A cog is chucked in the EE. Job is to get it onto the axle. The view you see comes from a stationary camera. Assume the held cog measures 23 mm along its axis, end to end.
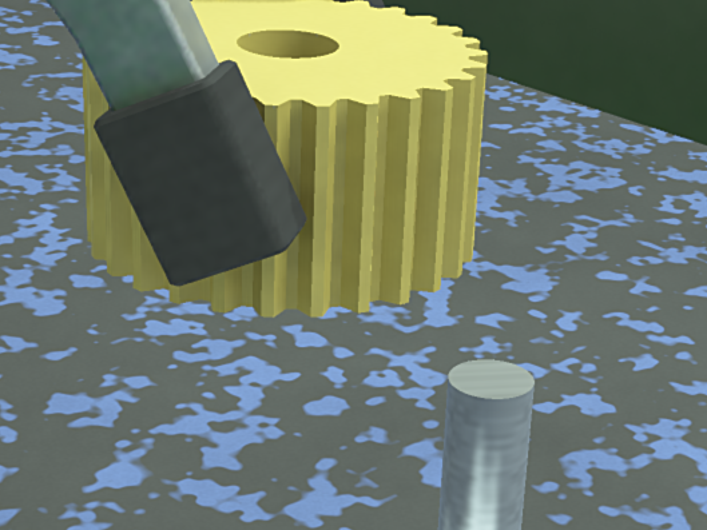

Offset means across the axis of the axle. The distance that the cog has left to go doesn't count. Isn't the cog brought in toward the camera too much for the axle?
No
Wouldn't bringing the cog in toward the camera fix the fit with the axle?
Yes
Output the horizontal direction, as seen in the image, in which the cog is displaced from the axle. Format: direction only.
left
